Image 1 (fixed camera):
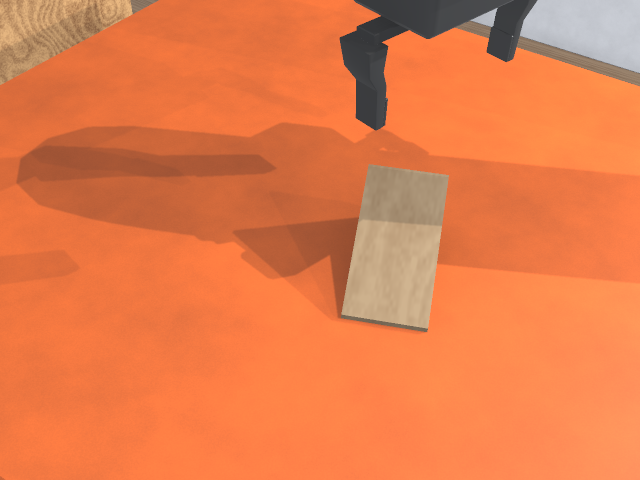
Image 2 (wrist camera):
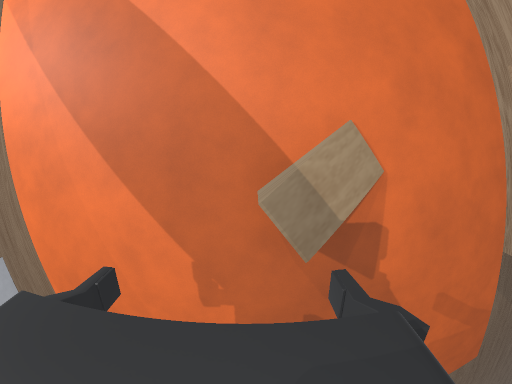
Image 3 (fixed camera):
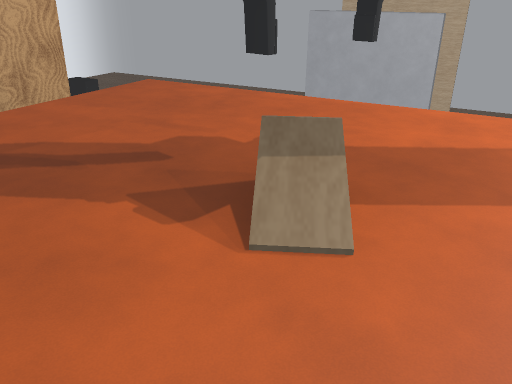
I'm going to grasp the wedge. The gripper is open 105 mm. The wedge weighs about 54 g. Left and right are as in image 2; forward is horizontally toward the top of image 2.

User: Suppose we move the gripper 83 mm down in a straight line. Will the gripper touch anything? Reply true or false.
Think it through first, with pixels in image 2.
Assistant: Path of the gripper's tip: [217, 288] to [232, 230]
Height above the table: 77 mm to -6 mm
After 39 mm, a finger hits the wedge at [313, 255].
Answer: true
